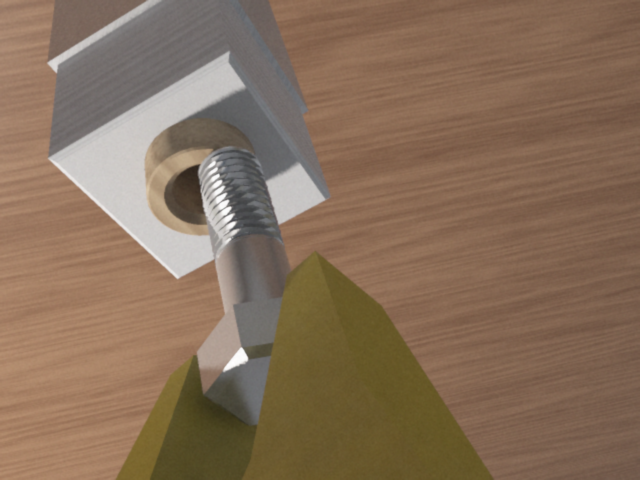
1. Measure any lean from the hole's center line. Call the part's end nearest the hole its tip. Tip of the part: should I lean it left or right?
Right.

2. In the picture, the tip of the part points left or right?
left

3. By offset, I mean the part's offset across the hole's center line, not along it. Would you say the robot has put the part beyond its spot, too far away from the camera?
No

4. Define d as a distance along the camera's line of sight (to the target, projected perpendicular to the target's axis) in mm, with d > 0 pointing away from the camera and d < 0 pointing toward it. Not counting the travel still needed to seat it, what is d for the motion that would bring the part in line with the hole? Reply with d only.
5.1

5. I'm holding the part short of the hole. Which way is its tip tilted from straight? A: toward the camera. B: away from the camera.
A

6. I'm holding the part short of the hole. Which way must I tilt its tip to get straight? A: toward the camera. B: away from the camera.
B

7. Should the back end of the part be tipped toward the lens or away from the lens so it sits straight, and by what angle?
Toward the lens, 2°

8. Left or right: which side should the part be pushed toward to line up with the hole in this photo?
left
